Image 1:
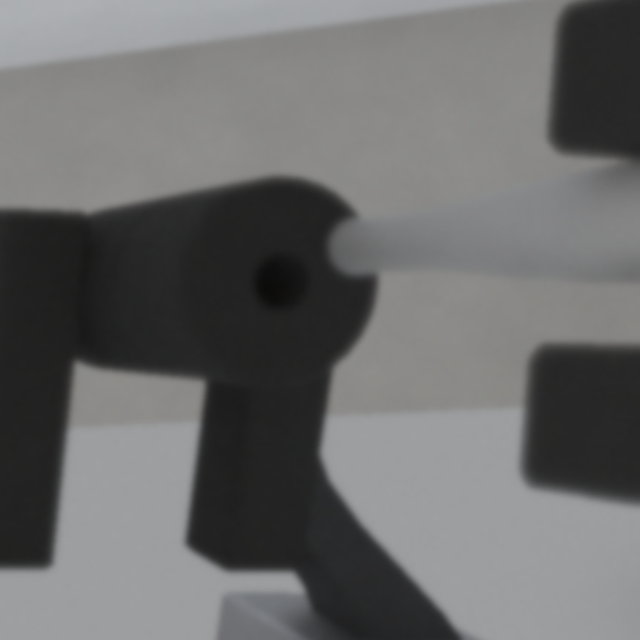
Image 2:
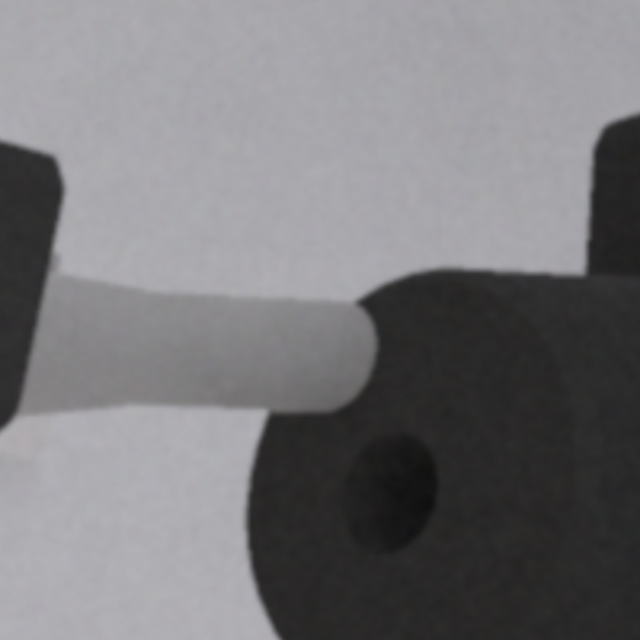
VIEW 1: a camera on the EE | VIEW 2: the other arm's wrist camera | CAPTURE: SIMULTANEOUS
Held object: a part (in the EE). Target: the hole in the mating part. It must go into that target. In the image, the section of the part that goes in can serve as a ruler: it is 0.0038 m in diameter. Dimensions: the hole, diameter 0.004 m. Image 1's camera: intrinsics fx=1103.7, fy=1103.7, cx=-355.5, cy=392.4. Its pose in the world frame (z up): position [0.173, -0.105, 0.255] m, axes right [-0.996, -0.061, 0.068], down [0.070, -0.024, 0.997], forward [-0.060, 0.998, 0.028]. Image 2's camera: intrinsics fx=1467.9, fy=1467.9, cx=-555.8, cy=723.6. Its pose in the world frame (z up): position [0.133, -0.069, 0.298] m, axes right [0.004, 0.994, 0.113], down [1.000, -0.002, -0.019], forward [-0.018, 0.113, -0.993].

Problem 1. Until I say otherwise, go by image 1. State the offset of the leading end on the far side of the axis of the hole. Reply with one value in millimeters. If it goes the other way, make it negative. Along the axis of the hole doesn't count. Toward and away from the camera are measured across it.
5.1

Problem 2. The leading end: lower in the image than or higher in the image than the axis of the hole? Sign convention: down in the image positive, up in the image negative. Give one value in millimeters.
-2.1

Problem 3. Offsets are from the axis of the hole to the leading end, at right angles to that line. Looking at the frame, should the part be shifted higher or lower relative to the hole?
Lower
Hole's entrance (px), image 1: [281, 282]
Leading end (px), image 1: [354, 246]
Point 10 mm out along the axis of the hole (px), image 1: [389, 277]
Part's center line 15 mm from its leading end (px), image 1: [546, 229]
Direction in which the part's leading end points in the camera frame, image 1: [-0.06, -0.07, 1.00]
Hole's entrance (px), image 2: [388, 493]
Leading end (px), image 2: [335, 357]
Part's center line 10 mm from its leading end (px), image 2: [72, 346]
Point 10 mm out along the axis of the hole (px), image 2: [115, 485]
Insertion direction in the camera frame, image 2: [0.99, 0.00, 0.16]
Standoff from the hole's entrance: 0.1 mm
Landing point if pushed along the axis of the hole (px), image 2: [338, 357]
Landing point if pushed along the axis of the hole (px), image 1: [353, 246]

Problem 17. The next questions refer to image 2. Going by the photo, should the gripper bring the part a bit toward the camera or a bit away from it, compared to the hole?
A bit toward the camera, 3.3 mm.

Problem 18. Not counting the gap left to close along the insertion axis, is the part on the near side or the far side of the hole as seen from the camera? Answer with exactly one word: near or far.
far
